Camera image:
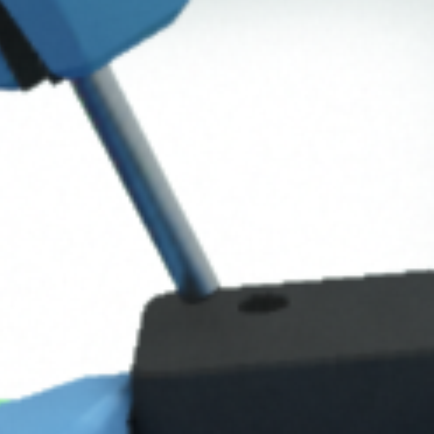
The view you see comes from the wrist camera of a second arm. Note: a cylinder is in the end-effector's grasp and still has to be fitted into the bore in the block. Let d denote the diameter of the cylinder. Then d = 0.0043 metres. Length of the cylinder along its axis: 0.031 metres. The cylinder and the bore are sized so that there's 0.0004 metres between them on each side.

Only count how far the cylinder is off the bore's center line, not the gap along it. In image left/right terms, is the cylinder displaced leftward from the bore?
Yes

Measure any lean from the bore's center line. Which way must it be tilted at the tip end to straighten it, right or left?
left

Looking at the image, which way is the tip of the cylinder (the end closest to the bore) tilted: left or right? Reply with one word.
right

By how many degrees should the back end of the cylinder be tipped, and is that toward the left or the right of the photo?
20°, toward the right.
